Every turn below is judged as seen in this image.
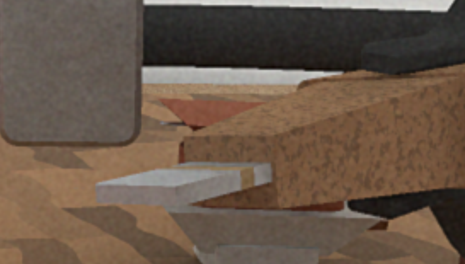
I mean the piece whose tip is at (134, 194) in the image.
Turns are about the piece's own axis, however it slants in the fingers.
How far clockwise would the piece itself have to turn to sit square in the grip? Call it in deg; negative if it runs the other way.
10
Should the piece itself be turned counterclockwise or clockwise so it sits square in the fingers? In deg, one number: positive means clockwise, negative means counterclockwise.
10
